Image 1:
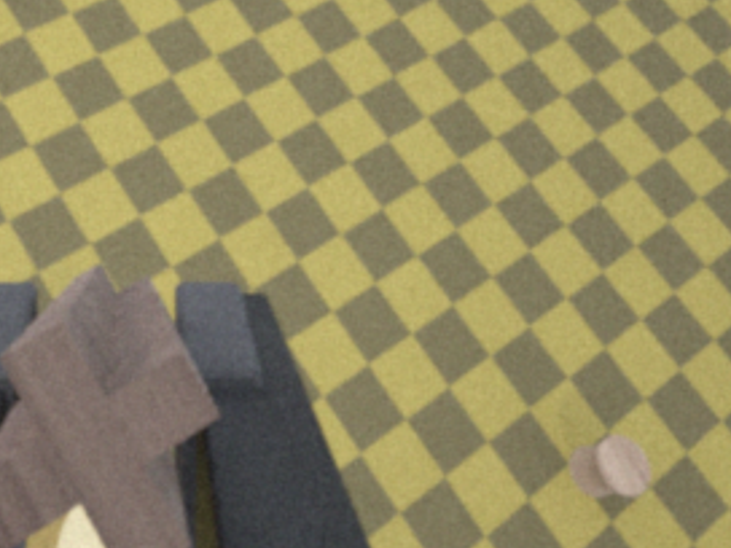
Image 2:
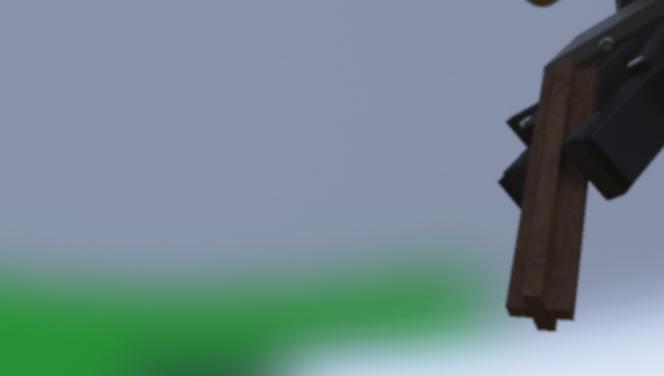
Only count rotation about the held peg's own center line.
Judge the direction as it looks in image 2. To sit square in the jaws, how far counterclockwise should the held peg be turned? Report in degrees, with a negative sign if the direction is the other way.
31

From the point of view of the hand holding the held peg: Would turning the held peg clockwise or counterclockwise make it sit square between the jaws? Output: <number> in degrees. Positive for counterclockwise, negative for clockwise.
-31

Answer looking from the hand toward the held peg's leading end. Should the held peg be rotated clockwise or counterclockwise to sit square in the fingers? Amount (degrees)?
clockwise, 31°

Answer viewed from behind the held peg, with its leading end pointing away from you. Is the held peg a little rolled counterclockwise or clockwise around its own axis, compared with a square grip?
counterclockwise
